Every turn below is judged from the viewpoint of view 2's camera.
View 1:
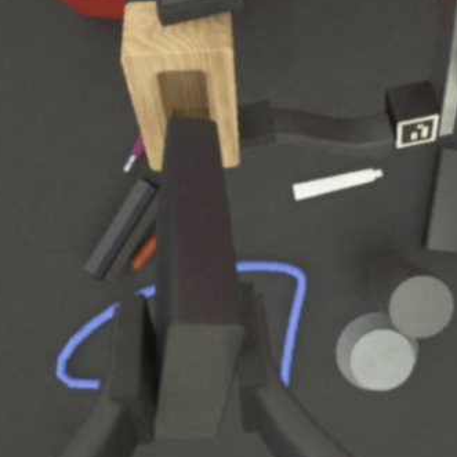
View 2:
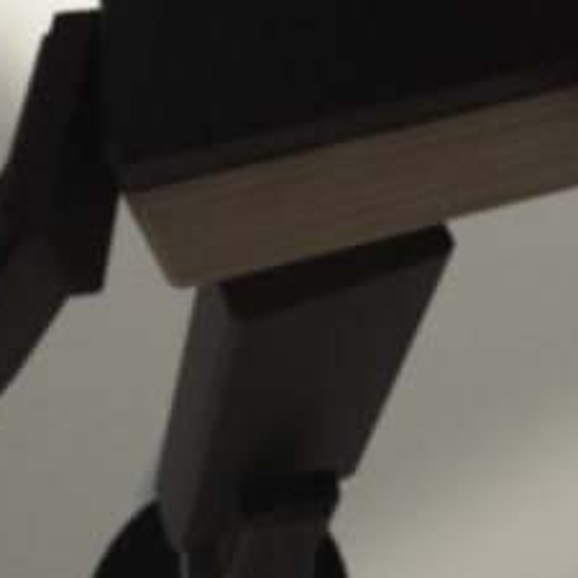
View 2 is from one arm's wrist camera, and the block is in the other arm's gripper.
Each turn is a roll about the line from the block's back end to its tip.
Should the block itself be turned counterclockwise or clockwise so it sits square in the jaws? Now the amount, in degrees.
14° clockwise

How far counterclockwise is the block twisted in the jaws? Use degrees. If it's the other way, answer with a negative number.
14
